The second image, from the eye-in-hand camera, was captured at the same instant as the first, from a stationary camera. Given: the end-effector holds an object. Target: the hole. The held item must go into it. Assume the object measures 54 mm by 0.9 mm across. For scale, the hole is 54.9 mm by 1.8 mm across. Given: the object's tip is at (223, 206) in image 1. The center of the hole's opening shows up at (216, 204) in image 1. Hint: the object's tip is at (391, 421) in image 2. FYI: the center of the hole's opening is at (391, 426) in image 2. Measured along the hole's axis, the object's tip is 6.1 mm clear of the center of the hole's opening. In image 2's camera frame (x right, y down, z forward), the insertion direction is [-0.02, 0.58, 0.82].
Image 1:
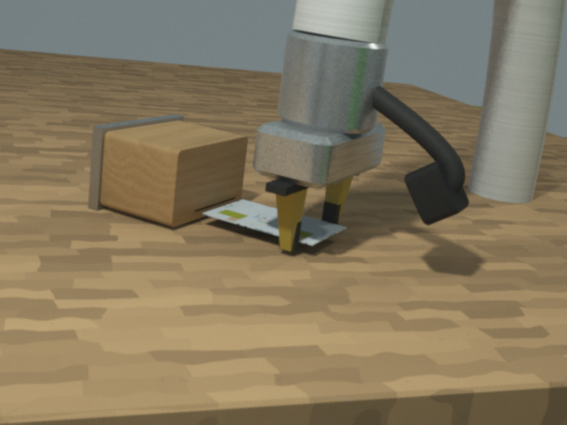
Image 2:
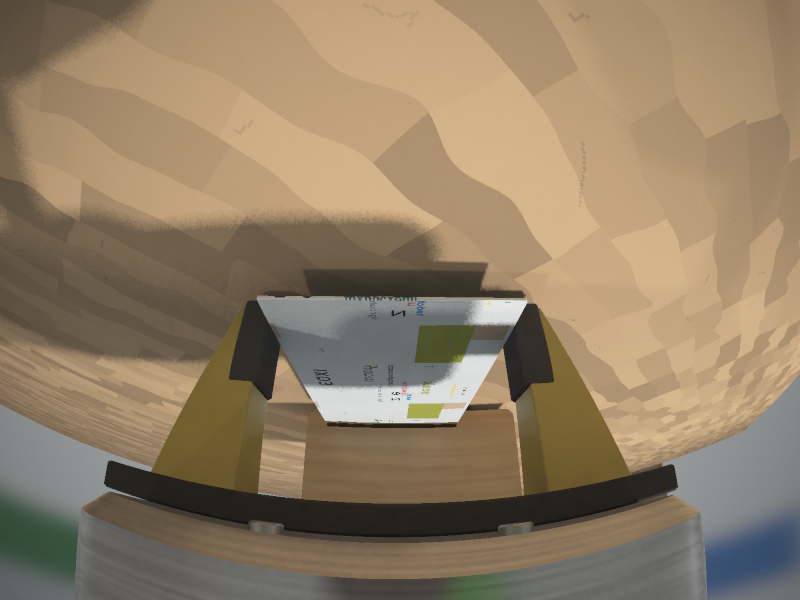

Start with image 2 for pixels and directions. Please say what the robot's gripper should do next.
It's lined up and straight, so slide it straight in.
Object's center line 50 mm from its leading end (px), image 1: (283, 223)
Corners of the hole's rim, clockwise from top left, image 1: (195, 210), (235, 196), (235, 199), (194, 212)
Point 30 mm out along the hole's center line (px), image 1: (251, 214)
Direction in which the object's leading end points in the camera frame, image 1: [-0.87, -0.24, 0.43]
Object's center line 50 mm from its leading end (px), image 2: (391, 373)
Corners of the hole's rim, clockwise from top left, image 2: (328, 422), (455, 423), (455, 427), (328, 426)
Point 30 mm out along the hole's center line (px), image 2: (392, 403)
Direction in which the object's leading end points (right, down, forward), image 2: [-0.02, 0.58, 0.82]
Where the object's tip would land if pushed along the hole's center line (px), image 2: (391, 425)
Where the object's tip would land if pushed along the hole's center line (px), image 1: (216, 204)
